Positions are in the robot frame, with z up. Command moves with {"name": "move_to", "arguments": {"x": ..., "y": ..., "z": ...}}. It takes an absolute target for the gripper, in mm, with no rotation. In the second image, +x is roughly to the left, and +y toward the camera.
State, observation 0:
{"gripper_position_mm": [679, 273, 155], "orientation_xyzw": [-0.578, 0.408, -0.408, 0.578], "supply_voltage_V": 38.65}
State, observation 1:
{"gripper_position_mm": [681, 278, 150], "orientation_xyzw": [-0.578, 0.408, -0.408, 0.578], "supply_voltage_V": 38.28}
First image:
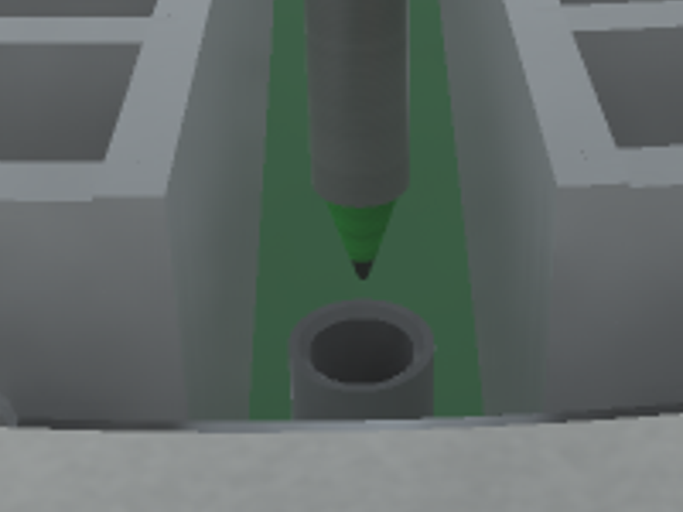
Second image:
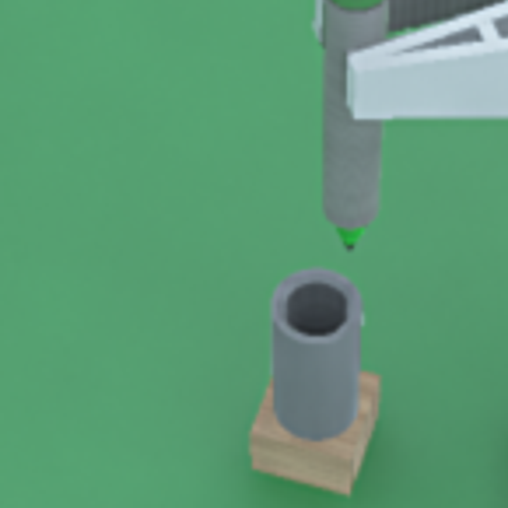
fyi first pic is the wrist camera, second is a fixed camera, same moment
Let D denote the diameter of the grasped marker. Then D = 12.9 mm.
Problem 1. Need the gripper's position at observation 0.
[679, 273, 155]

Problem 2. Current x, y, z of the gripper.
[681, 278, 150]

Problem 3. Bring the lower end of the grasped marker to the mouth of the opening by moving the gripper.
{"name": "move_to", "arguments": {"x": 688, "y": 281, "z": 131}}

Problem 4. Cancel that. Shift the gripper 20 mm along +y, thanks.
{"name": "move_to", "arguments": {"x": 681, "y": 298, "z": 150}}
